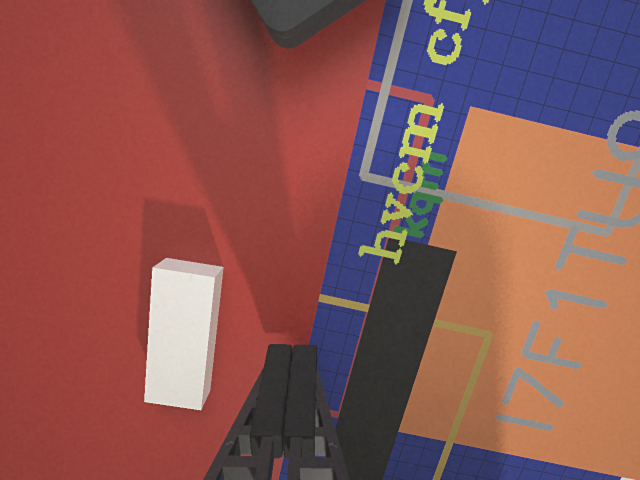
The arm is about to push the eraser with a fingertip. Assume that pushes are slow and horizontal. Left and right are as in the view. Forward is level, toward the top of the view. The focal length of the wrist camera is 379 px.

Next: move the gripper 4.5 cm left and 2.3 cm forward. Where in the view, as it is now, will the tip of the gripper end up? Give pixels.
(159, 292)

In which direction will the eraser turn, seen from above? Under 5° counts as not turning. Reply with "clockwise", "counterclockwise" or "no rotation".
counterclockwise

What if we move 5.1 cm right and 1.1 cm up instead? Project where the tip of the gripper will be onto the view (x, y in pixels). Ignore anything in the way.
(448, 373)

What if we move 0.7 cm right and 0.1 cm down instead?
(311, 352)
